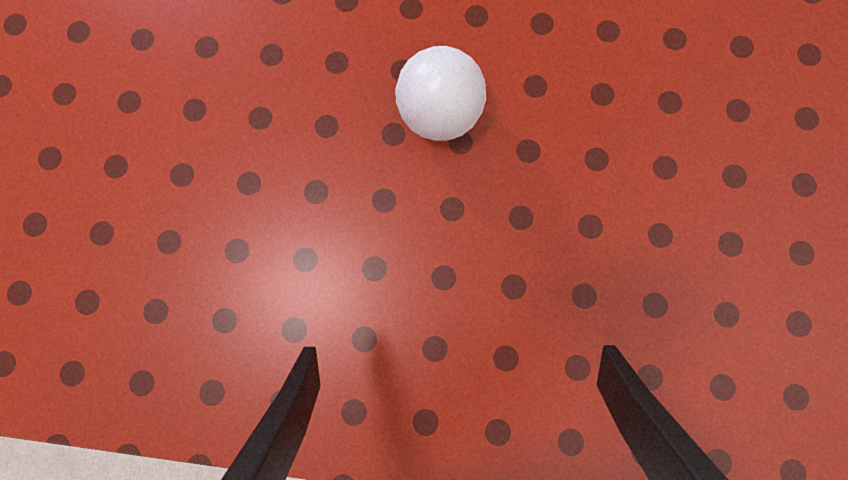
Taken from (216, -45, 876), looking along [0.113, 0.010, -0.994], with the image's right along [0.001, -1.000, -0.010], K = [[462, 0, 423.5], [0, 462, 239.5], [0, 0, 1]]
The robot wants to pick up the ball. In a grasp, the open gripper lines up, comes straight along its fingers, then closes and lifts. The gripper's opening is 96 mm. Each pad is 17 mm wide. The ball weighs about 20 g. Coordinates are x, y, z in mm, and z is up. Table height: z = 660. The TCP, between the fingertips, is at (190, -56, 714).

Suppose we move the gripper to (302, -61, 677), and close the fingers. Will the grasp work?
Yes.

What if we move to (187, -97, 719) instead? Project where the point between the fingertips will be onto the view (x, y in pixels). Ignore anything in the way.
(585, 381)

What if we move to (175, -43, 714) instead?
(421, 414)
